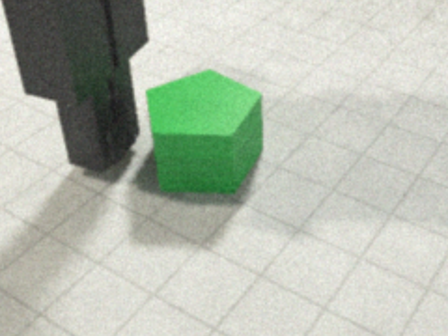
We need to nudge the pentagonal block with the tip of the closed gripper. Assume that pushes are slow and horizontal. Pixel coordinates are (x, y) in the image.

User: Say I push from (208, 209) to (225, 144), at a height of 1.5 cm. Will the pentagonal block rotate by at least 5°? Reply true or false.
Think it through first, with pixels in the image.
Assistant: In the image, it goes mostly up.
The center of mass is at (202, 131).
The push's line passes right of the center of mass.
Pushing up, right of the center of mass, turns it counterclockwise.
Answer: true
